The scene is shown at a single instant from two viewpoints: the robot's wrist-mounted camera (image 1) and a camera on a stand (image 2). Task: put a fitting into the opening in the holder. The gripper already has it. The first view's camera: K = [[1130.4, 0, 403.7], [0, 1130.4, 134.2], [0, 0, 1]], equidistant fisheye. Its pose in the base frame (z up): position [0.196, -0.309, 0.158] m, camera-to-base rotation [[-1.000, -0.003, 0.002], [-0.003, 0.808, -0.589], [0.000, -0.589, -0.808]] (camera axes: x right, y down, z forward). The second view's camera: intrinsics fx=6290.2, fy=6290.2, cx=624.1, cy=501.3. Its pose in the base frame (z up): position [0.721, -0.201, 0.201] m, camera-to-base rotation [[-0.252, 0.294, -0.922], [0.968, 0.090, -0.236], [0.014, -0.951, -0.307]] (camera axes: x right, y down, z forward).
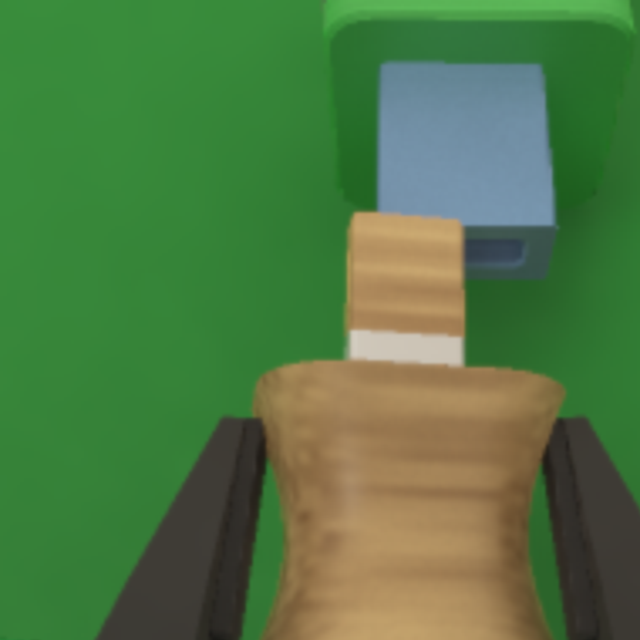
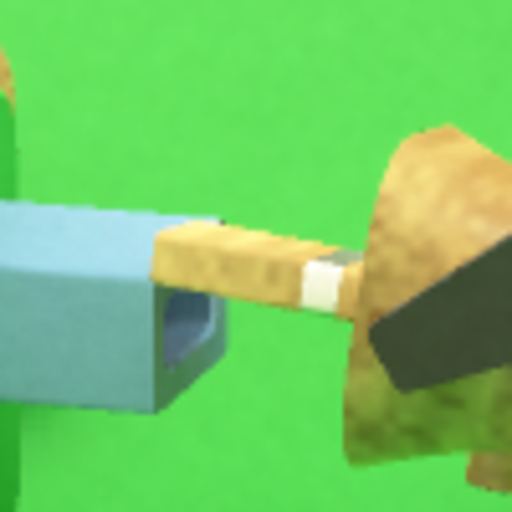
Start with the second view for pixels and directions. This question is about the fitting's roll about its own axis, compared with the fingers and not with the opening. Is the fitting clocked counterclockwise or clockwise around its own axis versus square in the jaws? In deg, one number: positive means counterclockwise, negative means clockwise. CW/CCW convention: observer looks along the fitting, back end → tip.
-10
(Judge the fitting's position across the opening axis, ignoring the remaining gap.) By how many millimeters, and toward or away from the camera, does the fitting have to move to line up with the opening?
9.4 mm away from the camera.
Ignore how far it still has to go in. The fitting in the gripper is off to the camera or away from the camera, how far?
To the camera, 9.4 mm.
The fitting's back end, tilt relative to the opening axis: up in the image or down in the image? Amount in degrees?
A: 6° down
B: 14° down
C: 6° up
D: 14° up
A
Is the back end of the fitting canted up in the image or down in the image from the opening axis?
down
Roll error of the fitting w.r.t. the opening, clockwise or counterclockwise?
clockwise
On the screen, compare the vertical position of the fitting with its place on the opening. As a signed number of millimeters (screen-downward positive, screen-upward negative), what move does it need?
+5.8 mm
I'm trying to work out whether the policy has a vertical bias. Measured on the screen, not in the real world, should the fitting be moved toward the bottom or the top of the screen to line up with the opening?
Bottom
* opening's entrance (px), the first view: (464, 254)
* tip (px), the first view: (405, 223)
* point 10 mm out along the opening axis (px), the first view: (466, 326)
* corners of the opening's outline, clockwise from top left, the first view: (406, 241), (525, 241), (520, 266), (406, 266)
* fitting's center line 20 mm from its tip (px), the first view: (404, 388)
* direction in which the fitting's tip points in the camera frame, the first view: [0.01, -0.87, 0.50]
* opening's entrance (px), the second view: (190, 316)
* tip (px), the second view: (172, 250)
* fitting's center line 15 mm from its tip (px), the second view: (328, 281)
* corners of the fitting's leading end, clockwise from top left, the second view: (155, 232), (196, 220), (189, 269), (148, 281)
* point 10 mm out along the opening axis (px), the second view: (293, 325)
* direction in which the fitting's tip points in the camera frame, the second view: [-0.96, -0.19, 0.21]
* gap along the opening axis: 0.7 mm
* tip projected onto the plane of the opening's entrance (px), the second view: (165, 250)
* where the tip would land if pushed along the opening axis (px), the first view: (405, 218)
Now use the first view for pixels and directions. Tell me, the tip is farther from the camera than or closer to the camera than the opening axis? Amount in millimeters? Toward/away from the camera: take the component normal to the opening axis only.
8.5 mm closer
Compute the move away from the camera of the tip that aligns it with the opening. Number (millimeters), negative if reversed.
+8.5
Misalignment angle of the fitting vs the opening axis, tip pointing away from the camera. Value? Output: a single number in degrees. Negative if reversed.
-6
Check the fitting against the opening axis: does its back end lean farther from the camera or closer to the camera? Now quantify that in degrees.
6° farther
